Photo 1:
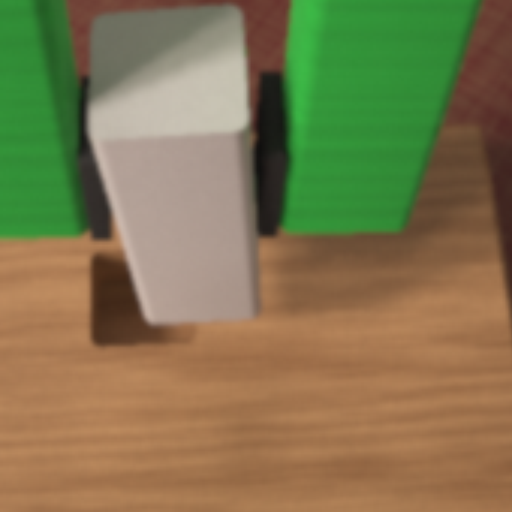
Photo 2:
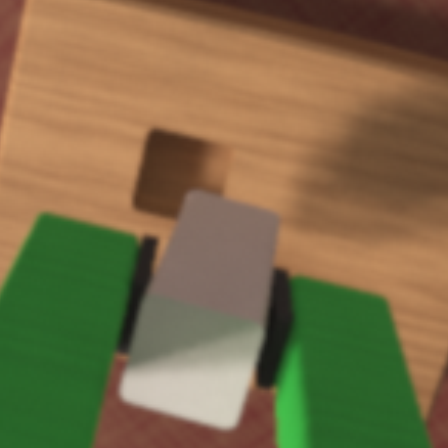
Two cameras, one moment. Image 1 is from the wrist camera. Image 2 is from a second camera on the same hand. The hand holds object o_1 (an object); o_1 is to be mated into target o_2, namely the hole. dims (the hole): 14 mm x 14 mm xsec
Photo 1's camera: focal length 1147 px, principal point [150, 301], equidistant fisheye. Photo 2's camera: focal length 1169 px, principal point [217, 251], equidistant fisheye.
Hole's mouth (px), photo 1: [142, 296]
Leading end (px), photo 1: [202, 268]
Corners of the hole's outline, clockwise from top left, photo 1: [90, 252], [192, 246], [197, 342], [90, 347]
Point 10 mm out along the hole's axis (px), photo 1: [137, 263]
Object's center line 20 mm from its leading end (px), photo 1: [187, 186]
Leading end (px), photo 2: [224, 244]
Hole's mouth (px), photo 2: [182, 178]
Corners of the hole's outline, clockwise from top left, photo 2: [148, 125], [236, 146], [215, 230], [129, 209]
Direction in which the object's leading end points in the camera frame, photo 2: [0.10, -0.33, 0.94]
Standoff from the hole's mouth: 15.2 mm
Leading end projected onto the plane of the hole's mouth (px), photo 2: [227, 212]
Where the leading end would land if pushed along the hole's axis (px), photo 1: [204, 318]
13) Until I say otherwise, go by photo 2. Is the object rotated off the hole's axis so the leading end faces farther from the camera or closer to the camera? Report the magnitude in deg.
0 deg
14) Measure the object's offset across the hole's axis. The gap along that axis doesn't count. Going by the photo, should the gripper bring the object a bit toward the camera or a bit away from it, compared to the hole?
A bit toward the camera, 4.0 mm.
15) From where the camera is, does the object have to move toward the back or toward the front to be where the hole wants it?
front
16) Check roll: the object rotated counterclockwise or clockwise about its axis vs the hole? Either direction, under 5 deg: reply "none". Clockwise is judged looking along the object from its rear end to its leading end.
none
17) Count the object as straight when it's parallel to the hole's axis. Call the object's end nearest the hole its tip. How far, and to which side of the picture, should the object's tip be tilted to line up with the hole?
3° to the left
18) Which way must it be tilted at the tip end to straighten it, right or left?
left
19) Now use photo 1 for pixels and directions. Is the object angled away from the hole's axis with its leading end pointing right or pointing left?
Right
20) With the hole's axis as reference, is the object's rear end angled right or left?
Left
